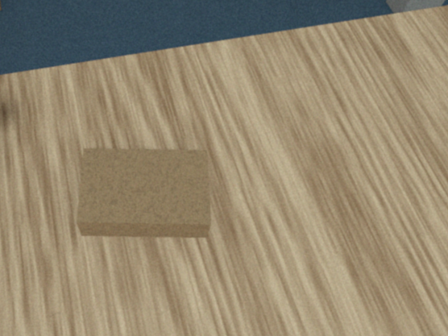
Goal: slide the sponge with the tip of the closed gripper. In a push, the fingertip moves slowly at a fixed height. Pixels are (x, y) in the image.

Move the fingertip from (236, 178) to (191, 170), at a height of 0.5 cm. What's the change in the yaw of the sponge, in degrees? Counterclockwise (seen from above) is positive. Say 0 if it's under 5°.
15
